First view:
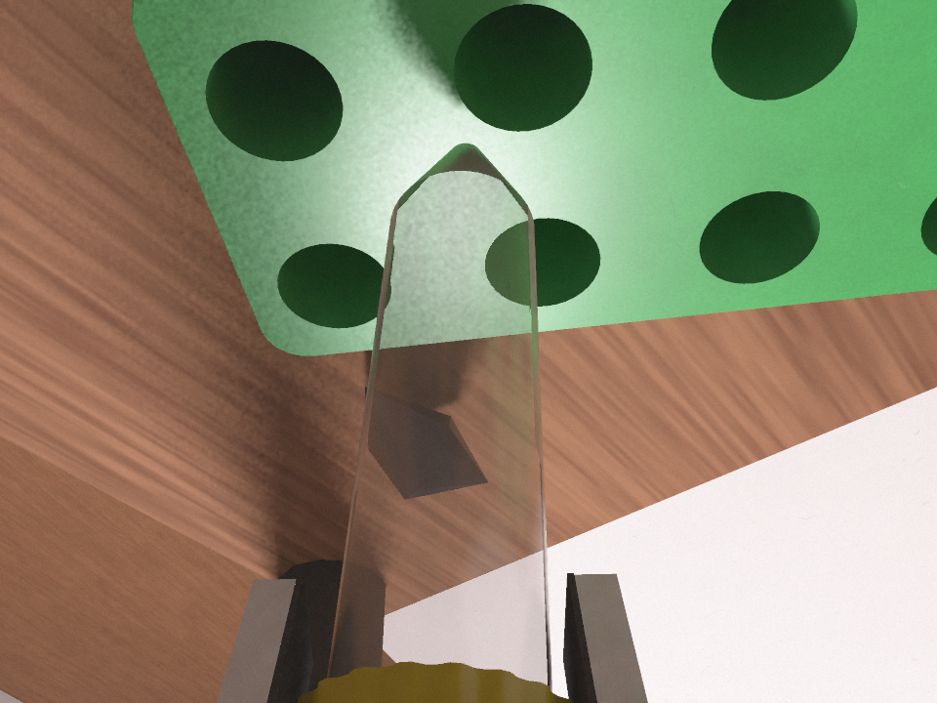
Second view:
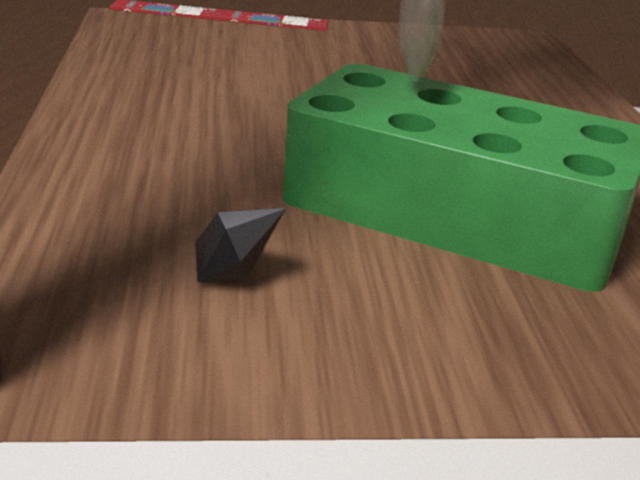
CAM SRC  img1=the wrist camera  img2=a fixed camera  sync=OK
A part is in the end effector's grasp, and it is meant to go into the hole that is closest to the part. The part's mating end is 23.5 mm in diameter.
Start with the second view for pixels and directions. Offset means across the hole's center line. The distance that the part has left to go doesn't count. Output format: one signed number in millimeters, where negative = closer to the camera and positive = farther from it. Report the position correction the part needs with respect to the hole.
6.0
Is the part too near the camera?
Yes
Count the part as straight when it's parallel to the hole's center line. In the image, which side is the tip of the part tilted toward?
Right
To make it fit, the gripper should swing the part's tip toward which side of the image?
Left
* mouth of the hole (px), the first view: (523, 71)
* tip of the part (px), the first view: (465, 157)
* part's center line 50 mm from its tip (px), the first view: (455, 359)
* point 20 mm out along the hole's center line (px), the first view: (530, 133)
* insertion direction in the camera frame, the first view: [-0.02, -0.72, 0.70]
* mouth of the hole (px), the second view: (439, 96)
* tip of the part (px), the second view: (415, 80)
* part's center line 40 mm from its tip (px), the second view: (422, 6)
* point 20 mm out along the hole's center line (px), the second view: (444, 62)
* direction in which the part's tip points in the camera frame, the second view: [-0.04, 0.88, 0.48]
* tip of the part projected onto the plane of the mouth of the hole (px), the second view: (413, 97)
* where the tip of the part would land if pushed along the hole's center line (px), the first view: (465, 126)
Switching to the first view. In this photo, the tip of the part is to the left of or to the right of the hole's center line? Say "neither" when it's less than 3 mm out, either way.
left
